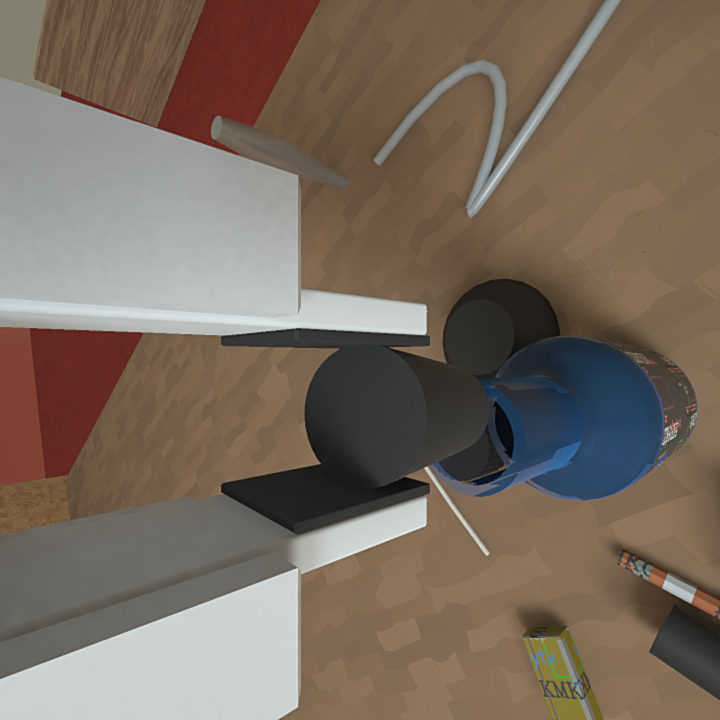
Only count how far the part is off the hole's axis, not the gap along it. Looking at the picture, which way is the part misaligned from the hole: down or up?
Up
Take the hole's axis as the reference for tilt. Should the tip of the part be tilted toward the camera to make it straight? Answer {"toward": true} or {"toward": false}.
{"toward": true}
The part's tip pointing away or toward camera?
away
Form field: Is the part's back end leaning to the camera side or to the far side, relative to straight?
The back end leans 12° to the camera side.
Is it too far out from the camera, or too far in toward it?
Too far out from the camera, 1.4 mm.
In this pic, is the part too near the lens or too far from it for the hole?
Too far
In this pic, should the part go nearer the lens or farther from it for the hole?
Nearer
